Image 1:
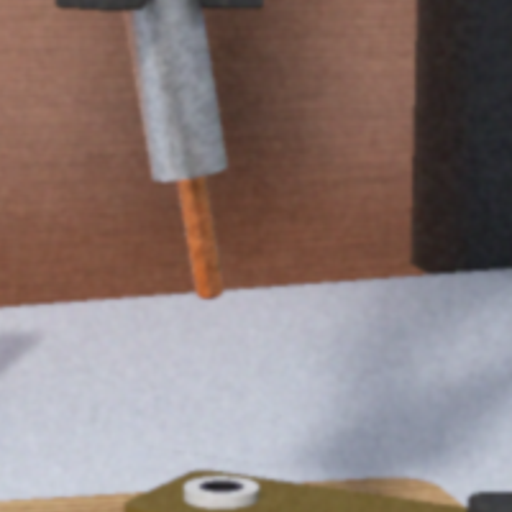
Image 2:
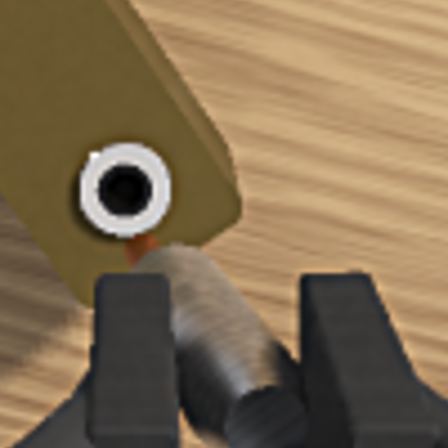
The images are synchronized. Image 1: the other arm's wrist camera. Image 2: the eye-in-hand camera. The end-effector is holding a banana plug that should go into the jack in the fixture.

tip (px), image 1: [211, 296]
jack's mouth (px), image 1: [221, 486]
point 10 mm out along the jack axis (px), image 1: [221, 420]
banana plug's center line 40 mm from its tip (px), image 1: [162, 10]
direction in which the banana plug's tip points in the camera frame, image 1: [0.17, 0.93, 0.34]
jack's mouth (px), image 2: [125, 190]
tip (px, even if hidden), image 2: [140, 248]
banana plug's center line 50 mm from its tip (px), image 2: [251, 405]
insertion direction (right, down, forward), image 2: [-0.01, -0.27, 0.96]
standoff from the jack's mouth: 28 mm
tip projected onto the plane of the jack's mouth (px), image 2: [139, 188]
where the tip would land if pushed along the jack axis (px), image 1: [211, 488]
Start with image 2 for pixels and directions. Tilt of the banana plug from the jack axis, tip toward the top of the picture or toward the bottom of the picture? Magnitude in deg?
0°
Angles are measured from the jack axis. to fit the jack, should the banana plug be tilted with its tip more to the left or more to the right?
right
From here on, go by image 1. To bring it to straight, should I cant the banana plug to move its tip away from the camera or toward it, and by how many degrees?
Tip toward the camera, 4°
